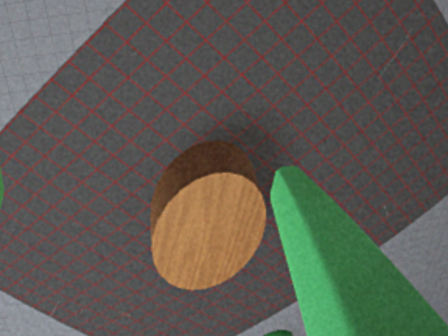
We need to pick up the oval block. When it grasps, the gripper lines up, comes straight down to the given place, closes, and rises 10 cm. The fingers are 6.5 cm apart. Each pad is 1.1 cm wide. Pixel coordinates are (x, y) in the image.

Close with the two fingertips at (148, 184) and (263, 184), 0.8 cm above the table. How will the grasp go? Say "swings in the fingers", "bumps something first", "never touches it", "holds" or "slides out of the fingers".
holds
